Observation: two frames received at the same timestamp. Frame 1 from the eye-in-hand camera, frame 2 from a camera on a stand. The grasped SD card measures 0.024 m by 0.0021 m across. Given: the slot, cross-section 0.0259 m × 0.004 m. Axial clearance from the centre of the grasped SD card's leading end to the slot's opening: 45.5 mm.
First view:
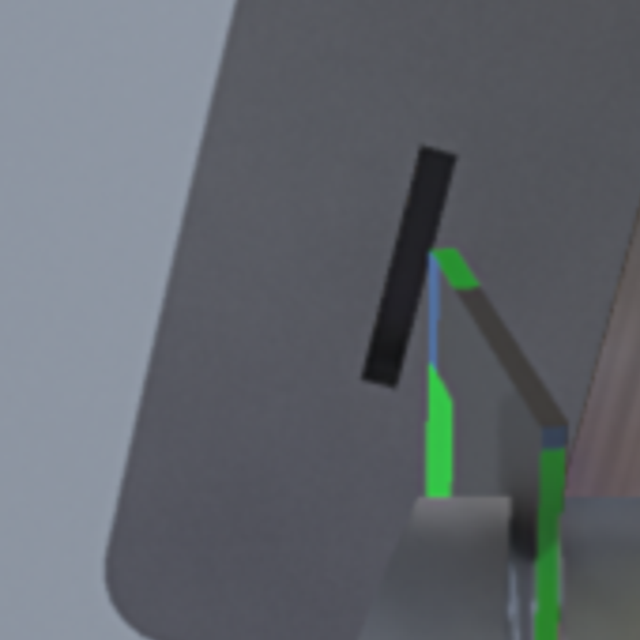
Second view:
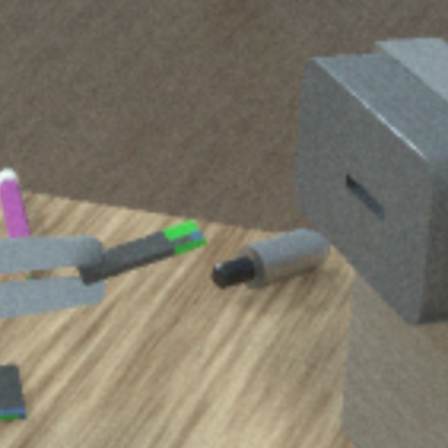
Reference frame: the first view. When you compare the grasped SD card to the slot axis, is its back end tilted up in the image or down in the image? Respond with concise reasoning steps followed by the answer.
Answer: Leading end at [440, 382]
30 mm back along its center line: [540, 562]
If it were straight, that would be at [421, 484]
The difference has a component of 86.2 px down in the image
At about 13.63 px/mm, that's 86.2 / 13.63 = 6.3 mm
Its back end leans asin(6.3 / 30) = 12° that way, so its leading end points up in the image
Answer: Down
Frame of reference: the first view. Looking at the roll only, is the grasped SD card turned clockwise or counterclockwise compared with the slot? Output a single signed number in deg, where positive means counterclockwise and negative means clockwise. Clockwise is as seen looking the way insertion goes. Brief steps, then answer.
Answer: Across its leading end, its midline runs from [428, 383] to [452, 381]
Matched to the slot, that would run from [428, 380] to [452, 384]
So it's rolled about 15° counterclockwise
Answer: 15
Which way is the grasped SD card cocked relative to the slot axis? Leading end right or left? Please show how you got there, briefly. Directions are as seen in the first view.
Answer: Leading end at [440, 382]
30 mm back along its center line: [540, 562]
If it were straight, that would be at [421, 484]
The difference has a component of 117.9 px right
At about 14.36 px/mm, that's 117.9 / 14.36 = 8.2 mm
Its back end leans asin(8.2 / 30) = 16° that way, so its leading end points left
Answer: Left
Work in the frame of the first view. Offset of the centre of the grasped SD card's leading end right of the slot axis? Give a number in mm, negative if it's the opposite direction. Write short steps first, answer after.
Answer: Leading end at [440, 382], slot at [408, 268]
Gap along the axis ≈ 45.5 mm
Pushed straight in, it lands at [459, 279]
Its miss has a component of 51.0 px right
Scale that way ≈ 9.56 px/mm
Offset = 51.0 / 9.56 = 5.3 mm
Answer: 5.3
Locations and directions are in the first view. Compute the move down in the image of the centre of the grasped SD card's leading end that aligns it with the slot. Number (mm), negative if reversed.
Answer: -1.2
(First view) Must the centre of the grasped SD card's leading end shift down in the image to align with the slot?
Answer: No
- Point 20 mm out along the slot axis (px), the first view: [395, 306]
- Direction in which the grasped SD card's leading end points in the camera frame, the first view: [-0.27, -0.33, 0.90]
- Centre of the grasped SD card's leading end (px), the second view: [199, 232]
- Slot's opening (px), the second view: [364, 197]
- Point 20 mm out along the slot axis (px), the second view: [293, 203]
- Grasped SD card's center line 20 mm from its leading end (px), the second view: [124, 257]
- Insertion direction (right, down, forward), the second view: [0.90, -0.04, 0.43]
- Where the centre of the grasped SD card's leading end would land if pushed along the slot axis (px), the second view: [363, 217]
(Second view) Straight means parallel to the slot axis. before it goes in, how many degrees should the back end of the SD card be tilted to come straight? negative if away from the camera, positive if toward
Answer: +15°
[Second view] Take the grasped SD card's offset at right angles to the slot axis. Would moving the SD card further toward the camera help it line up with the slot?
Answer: Yes
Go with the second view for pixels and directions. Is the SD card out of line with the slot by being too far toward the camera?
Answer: No
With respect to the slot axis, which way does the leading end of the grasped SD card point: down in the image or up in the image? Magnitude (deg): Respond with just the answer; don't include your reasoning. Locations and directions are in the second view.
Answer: 14 degrees up
